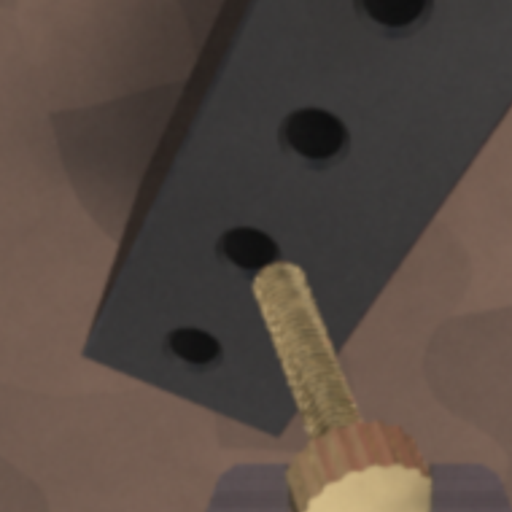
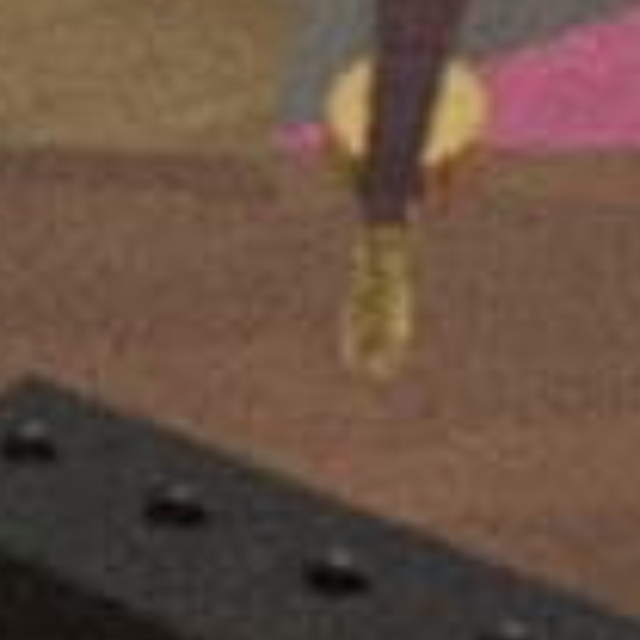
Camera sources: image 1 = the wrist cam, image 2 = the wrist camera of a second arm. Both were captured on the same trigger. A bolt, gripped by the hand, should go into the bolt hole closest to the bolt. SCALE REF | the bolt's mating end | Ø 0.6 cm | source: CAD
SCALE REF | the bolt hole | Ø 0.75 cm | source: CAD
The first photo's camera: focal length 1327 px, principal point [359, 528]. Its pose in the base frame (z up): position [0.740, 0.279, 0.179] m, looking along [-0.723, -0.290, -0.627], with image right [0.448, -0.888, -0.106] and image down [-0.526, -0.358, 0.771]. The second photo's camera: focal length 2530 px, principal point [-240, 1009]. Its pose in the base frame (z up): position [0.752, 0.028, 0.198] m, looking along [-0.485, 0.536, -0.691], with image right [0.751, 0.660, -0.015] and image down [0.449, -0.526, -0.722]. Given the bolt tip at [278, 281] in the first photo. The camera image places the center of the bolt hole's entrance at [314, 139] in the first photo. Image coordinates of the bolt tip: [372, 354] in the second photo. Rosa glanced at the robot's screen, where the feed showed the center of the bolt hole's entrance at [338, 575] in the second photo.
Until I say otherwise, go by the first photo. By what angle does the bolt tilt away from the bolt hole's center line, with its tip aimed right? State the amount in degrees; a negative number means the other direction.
-22
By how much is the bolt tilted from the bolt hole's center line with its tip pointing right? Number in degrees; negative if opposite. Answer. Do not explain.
-22
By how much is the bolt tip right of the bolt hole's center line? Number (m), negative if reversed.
-0.0005
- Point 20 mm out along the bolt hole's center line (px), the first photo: [292, 237]
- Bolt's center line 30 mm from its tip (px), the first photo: [351, 469]
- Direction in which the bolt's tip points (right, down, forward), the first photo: [-0.29, -0.76, 0.59]
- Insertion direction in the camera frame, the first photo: [0.11, -0.77, 0.63]
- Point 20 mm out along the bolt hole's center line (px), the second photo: [364, 420]
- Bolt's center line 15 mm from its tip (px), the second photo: [385, 258]
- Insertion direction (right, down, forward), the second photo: [0.01, 0.72, 0.69]
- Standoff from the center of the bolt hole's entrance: 0.0276 m
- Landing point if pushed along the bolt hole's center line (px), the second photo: [335, 572]
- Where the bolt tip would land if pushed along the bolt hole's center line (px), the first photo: [309, 141]
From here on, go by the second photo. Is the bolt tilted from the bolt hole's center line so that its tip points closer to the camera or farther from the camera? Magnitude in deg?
Farther, 23°
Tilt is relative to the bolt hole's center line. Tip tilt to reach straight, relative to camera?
23° toward the camera.
